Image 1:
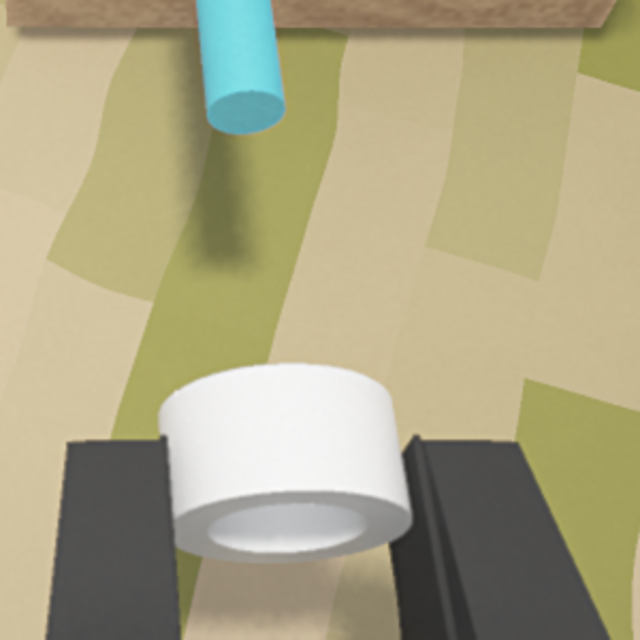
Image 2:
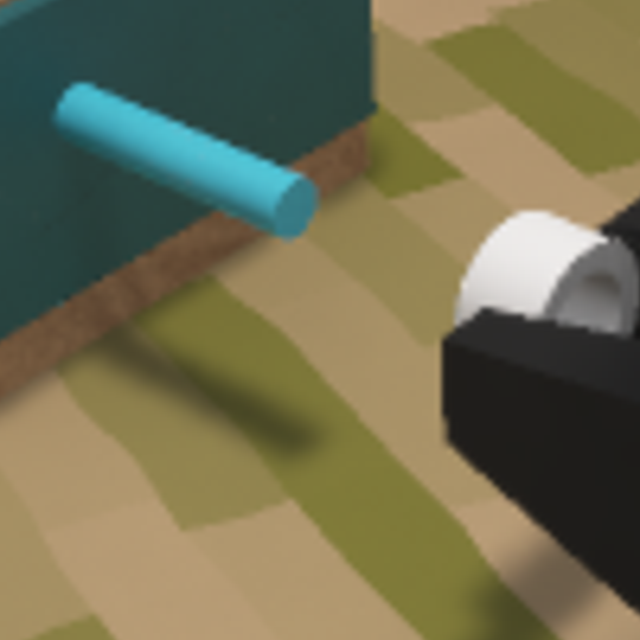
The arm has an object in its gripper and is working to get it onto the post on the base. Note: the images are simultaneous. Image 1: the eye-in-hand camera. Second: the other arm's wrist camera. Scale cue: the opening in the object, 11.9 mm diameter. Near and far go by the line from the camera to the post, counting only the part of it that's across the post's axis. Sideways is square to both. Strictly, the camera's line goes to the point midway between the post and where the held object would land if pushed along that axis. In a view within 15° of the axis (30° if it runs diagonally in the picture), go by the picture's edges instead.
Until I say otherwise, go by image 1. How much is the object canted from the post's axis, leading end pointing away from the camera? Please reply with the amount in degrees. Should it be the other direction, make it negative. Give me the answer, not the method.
0
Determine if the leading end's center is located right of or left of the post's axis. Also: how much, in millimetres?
left, 1 mm
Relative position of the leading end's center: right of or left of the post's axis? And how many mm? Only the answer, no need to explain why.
left, 1 mm
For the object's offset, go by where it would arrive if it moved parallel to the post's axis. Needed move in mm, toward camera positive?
-2 mm
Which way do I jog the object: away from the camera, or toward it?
away
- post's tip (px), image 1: (246, 112)
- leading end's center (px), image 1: (273, 409)
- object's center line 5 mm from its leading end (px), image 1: (280, 470)
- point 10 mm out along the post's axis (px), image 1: (257, 204)
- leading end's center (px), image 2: (508, 294)
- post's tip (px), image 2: (295, 209)
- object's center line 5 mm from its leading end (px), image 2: (549, 311)
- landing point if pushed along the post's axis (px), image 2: (288, 197)
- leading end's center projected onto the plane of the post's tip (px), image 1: (238, 99)
